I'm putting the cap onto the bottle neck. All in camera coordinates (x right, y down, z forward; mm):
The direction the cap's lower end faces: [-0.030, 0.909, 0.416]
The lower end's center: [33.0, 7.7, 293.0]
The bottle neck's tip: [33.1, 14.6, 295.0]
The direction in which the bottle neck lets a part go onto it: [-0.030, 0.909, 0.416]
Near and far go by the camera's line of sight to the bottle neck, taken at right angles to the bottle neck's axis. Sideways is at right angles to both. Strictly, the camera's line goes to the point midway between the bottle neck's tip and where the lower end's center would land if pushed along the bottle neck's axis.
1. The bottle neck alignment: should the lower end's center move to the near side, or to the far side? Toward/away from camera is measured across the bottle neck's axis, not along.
near side
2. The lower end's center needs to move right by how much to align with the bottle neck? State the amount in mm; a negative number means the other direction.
1
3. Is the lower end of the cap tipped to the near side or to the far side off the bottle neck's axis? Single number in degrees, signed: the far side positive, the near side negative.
0
